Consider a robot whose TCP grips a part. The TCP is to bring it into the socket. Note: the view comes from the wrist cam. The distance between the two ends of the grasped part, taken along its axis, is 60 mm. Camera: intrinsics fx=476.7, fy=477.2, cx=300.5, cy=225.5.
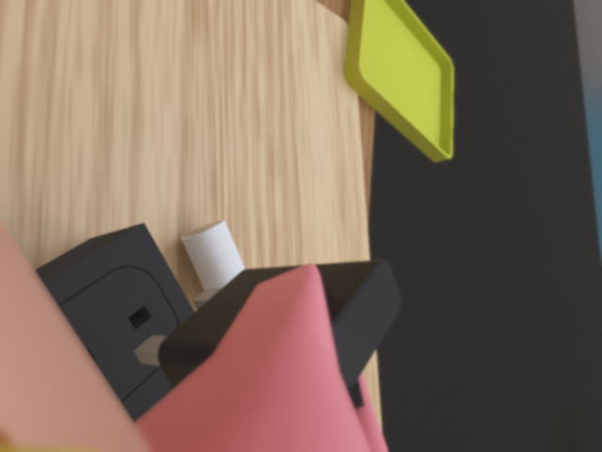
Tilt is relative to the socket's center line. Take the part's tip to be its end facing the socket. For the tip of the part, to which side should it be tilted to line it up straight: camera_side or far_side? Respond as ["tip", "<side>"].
["tip", "far_side"]

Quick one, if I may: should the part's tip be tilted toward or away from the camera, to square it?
Away

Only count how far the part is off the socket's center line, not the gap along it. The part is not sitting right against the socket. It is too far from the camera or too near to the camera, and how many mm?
Too far from the camera, by 2 mm.

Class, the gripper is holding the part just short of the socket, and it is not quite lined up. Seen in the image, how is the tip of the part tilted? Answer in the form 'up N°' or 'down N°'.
up 2°

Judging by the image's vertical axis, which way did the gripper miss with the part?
Up

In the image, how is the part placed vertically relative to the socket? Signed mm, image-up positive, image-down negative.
+4 mm
